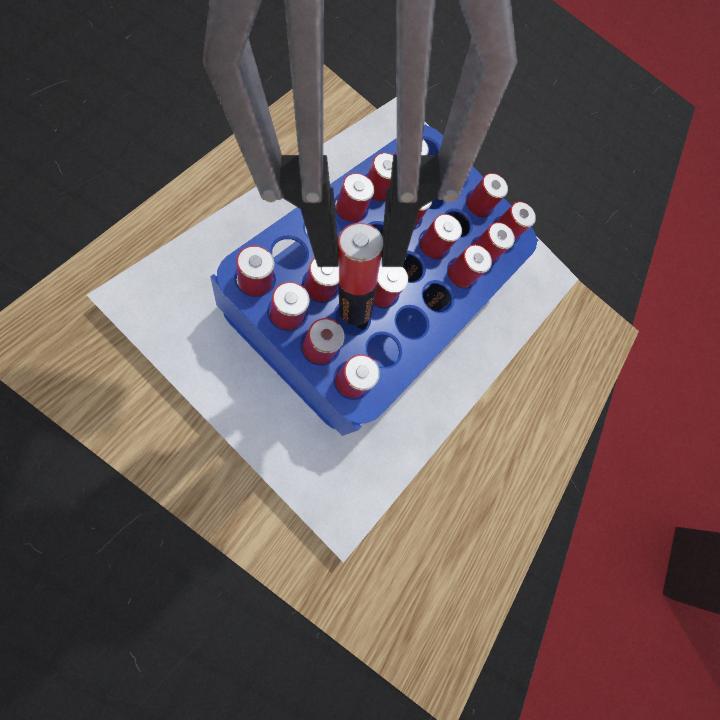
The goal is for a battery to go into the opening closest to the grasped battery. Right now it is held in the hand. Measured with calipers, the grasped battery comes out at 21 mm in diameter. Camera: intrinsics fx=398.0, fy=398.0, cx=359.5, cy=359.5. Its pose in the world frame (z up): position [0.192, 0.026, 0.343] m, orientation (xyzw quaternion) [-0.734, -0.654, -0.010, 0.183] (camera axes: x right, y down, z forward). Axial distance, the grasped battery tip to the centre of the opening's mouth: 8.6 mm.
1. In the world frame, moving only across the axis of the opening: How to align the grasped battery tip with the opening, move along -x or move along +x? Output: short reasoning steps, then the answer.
Move right ≈ 0.1 mm, along [0.15, 0.99, 0.00]
Move down in the image ≈ 1.3 mm, along [0.99, -0.15, 0.00]
x: 0.1 × 0.15 + 1.3 × 0.99 = 1.3 mm
Answer: +x
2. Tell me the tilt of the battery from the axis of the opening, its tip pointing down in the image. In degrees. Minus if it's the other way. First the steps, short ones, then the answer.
Tip at (355, 310)
50 mm back along its center line: (358, 265)
If it were straight, that would be at (379, 273)
The difference has a component of 6.8 px up in the image
At about 1.79 px/mm, that's 6.8 / 1.79 = 3.8 mm
Its tail end leans asin(3.8 / 50) = 4° that way, so its tip points down in the image
Answer: 4
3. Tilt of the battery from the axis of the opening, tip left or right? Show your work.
Tip at (355, 310)
50 mm back along its center line: (358, 265)
If it were straight, that would be at (379, 273)
The difference has a component of 20.3 px left
At about 1.91 px/mm, that's 20.3 / 1.91 = 10.6 mm
Its tail end leans asin(10.6 / 50) = 12° that way, so its tip points right
Answer: right
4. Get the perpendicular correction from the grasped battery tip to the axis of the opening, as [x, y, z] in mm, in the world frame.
[1.3, -0.1, 0.0]
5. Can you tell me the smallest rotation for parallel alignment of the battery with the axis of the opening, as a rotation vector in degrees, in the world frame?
[-11, 6, 0]
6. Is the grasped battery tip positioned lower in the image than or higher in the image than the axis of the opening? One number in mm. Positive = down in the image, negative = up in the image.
-1.3
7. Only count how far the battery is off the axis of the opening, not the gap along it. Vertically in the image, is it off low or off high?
High
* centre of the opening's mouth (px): (352, 317)
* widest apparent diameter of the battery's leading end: 34 px
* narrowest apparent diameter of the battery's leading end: 30 px
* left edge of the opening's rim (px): (335, 315)
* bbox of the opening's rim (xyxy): [335, 301, 368, 333]
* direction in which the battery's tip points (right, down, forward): [-0.04, 0.34, 0.94]
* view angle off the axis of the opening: 25°
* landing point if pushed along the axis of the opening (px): (352, 315)
